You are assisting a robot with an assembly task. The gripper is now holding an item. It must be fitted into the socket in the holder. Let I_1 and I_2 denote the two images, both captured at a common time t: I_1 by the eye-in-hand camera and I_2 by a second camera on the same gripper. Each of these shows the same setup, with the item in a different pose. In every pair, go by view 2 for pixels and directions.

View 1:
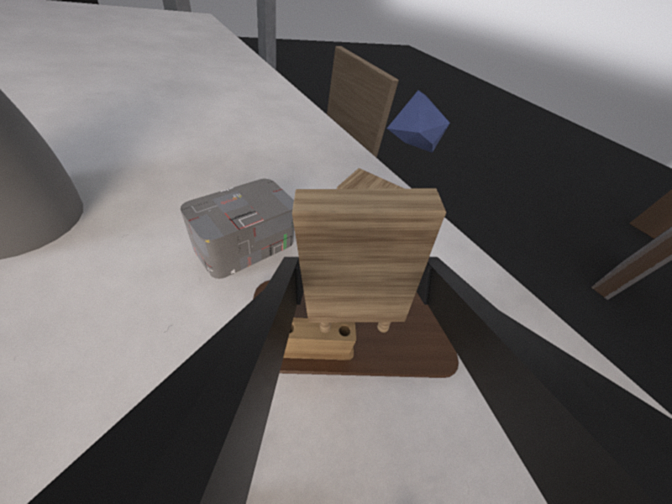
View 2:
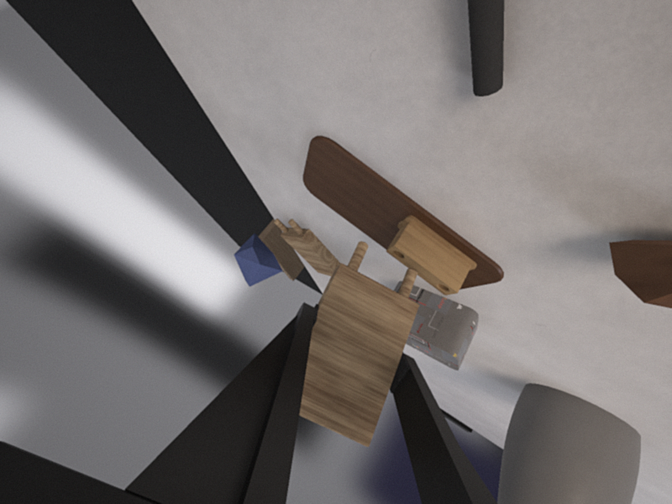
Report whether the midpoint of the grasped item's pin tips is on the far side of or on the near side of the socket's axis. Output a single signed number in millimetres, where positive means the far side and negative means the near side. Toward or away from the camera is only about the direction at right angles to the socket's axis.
-5
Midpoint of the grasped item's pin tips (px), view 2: (388, 256)

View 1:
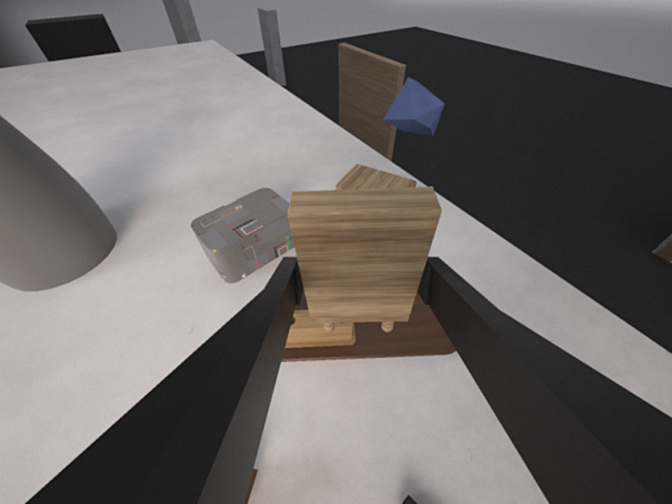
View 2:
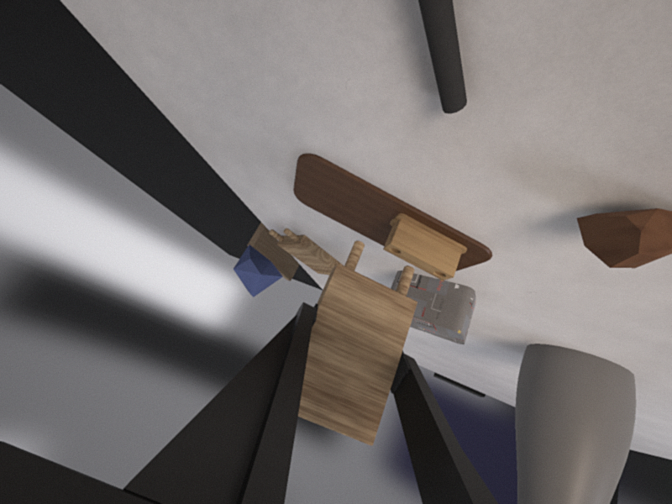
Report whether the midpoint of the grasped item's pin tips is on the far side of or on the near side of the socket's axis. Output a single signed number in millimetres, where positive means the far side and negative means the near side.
-16
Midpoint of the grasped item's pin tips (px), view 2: (385, 255)

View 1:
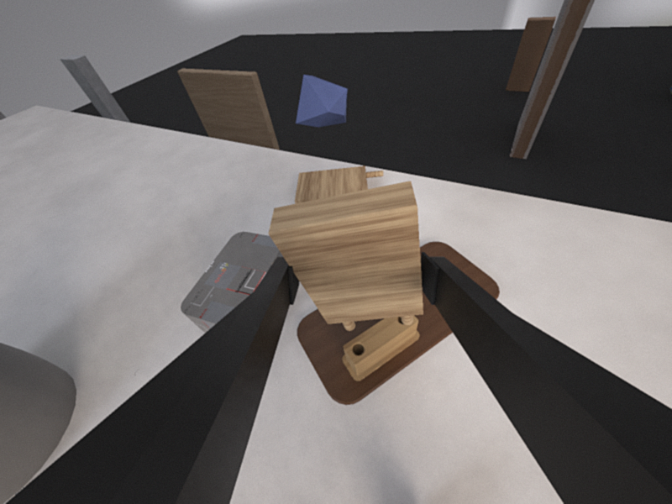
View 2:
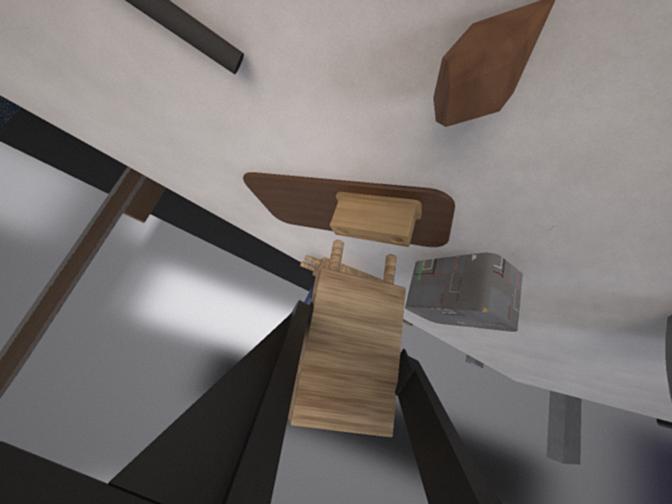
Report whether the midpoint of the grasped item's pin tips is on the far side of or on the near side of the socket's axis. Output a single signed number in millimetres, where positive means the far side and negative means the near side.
2
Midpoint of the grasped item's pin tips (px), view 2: (365, 248)

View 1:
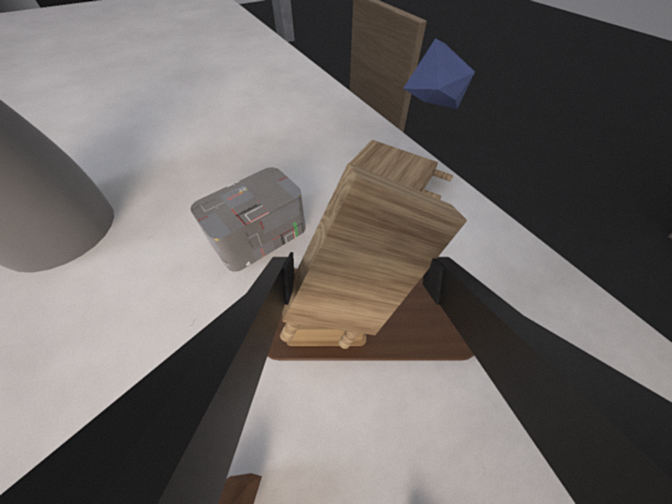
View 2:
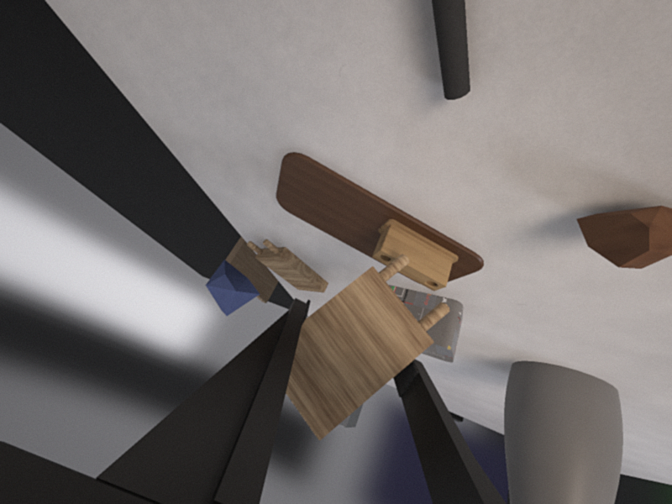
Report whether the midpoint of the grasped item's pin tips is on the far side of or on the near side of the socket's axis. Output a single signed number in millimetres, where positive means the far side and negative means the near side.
-10
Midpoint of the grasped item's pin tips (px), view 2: (426, 281)

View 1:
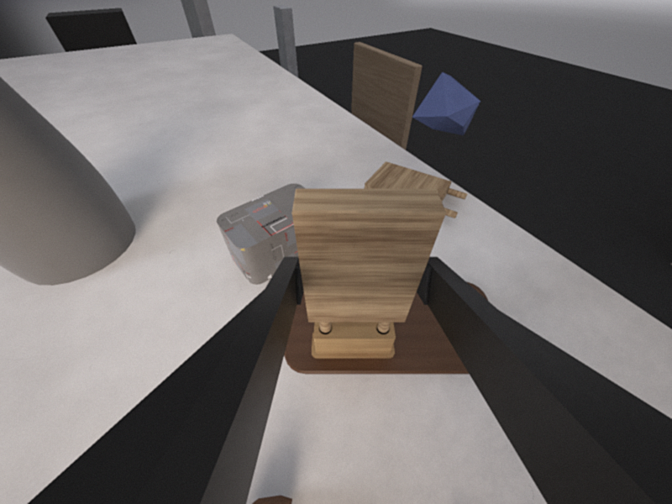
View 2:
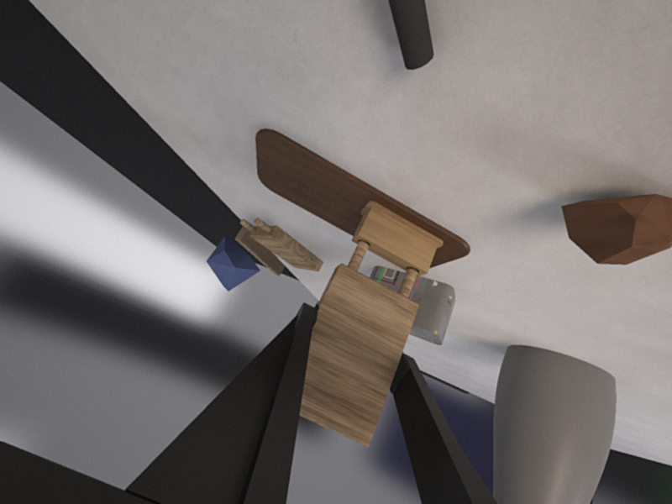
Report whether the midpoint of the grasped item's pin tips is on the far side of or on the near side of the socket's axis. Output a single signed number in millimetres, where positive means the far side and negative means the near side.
0
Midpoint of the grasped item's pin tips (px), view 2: (388, 256)

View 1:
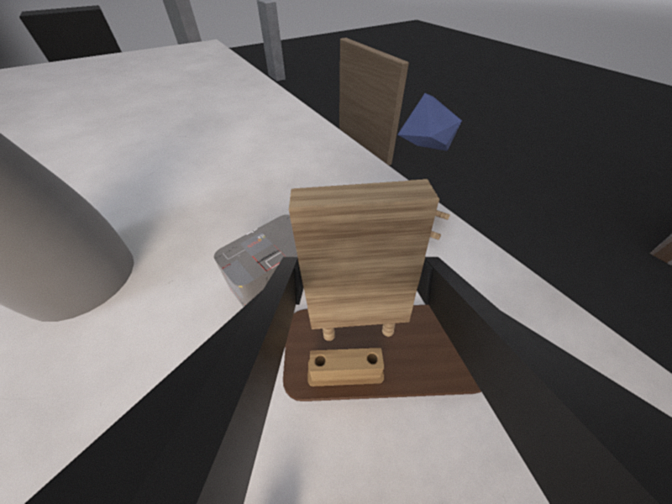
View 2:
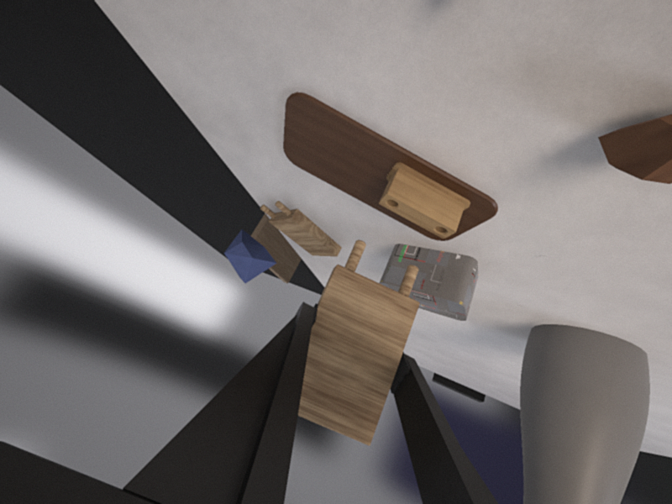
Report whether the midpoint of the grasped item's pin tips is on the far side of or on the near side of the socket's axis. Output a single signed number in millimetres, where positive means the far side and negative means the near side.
2
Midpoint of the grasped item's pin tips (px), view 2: (387, 254)
